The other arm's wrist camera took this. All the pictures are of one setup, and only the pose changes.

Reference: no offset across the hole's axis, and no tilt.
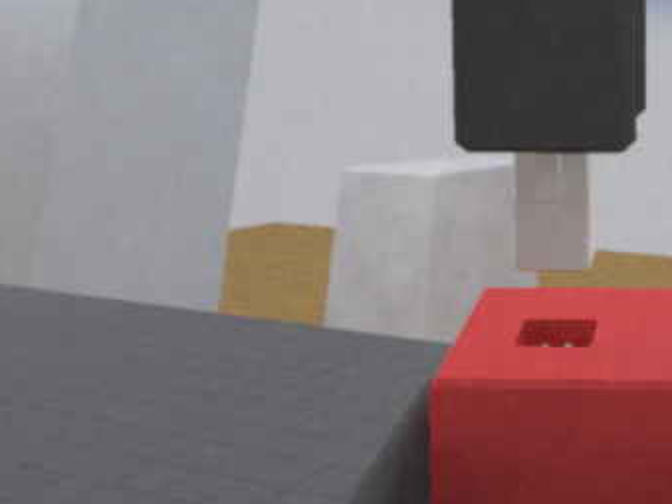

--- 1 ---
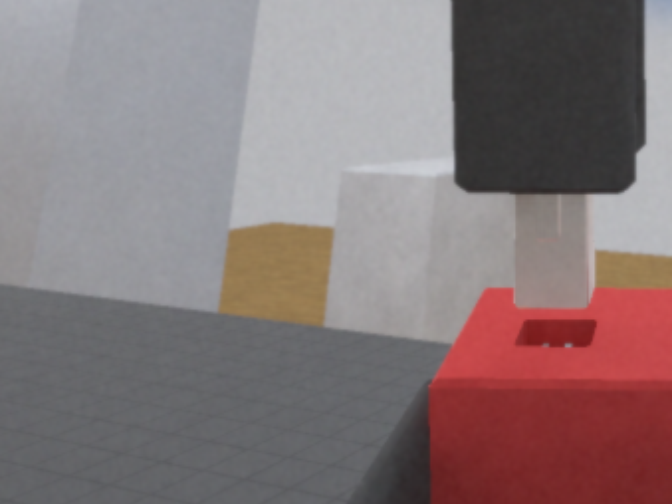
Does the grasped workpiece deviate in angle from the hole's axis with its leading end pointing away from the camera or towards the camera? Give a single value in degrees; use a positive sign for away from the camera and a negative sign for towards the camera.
0
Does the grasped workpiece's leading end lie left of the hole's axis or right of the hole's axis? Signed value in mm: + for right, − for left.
-0.1
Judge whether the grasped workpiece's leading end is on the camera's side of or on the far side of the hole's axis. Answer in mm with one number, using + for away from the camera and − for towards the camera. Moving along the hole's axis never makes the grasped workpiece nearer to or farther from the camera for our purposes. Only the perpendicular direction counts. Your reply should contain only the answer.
0.2

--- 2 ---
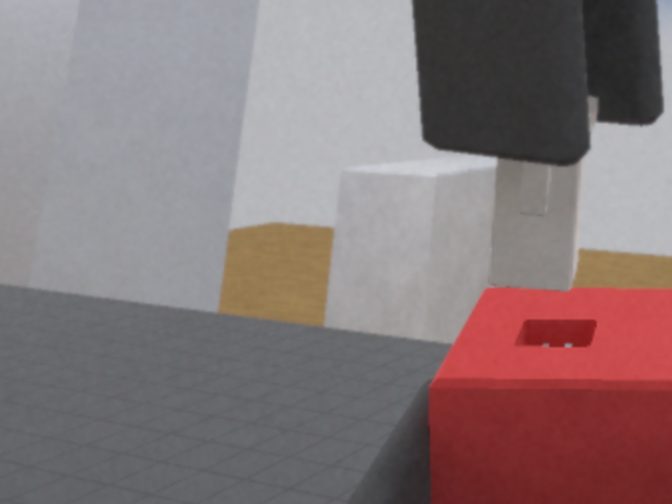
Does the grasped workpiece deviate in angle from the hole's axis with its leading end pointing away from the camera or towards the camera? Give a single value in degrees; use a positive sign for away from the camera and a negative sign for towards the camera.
4
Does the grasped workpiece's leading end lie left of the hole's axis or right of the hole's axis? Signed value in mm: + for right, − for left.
-2.3
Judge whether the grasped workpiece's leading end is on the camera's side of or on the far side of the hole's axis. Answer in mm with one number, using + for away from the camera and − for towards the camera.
-9.0

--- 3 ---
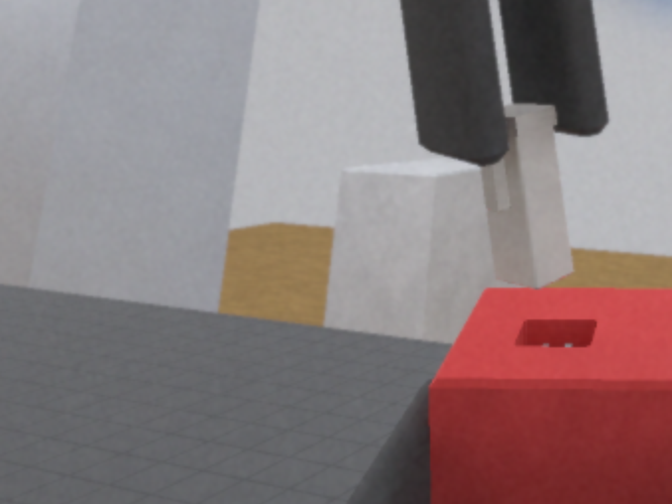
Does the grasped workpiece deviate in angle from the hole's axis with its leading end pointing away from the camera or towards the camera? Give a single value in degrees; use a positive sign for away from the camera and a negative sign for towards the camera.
-8
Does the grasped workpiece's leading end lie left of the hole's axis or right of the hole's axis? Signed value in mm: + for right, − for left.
-2.3
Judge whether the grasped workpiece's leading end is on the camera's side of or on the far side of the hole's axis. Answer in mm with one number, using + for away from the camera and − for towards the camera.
-1.4

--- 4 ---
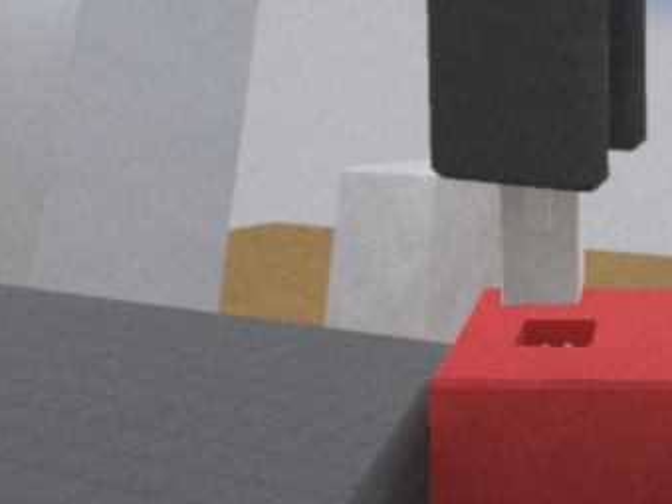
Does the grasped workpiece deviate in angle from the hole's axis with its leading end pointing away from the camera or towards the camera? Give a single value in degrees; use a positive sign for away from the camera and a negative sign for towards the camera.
0
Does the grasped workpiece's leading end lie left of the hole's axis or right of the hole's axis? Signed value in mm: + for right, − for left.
-1.3
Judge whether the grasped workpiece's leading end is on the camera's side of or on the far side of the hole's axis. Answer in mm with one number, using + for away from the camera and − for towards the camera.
-3.2

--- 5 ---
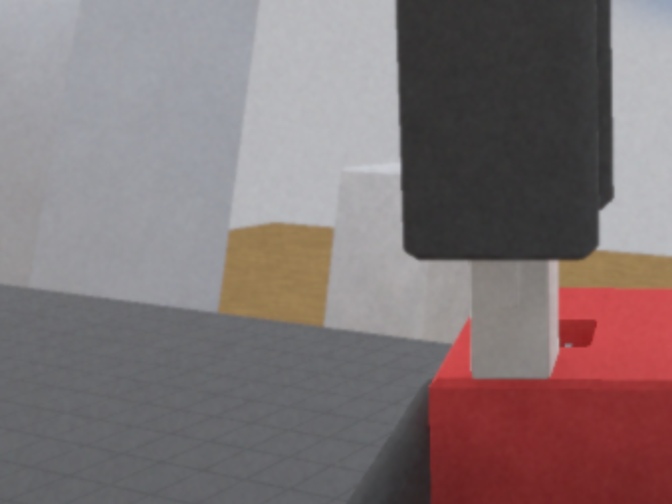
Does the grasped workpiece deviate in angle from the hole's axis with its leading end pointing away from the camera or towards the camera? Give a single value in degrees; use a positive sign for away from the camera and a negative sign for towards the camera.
0
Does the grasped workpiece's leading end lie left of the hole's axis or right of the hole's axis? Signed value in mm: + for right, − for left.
-4.3
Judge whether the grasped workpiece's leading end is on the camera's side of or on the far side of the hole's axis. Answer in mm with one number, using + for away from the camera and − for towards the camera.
-5.5

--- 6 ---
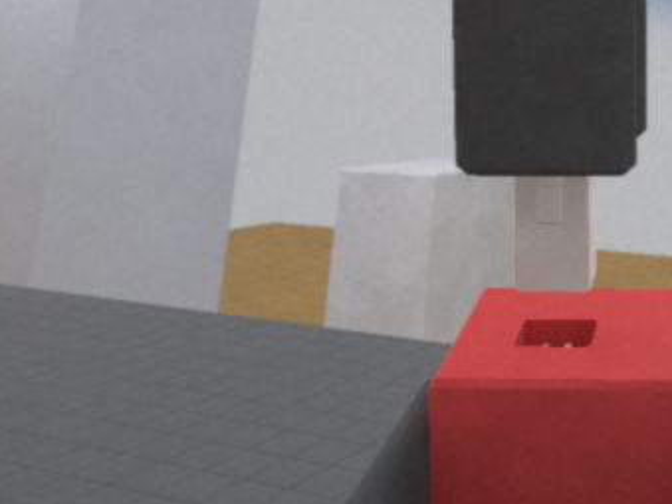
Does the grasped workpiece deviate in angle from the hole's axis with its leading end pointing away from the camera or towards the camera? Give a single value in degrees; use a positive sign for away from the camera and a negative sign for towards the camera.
0
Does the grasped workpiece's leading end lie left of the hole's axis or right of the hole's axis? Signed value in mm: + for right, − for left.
0.1
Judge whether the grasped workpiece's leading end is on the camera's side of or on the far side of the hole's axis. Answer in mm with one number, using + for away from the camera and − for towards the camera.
0.0

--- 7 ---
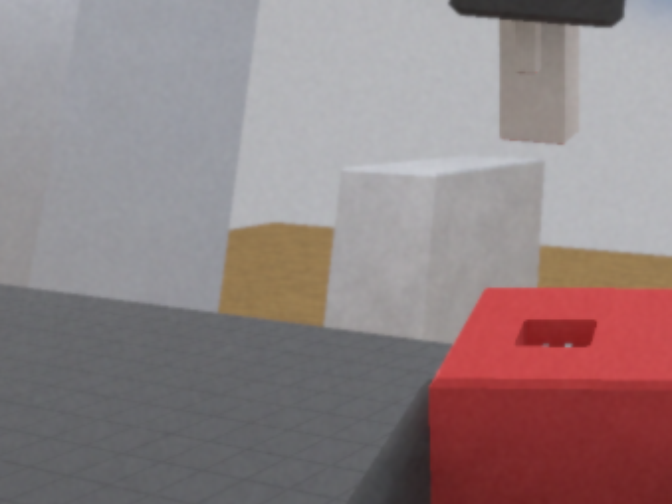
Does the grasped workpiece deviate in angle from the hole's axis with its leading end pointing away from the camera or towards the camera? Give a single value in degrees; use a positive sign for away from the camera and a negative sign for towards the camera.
0
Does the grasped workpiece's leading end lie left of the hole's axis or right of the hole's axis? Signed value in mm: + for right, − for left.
-1.6
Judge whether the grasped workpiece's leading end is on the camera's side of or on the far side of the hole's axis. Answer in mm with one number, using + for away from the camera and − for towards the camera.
5.3
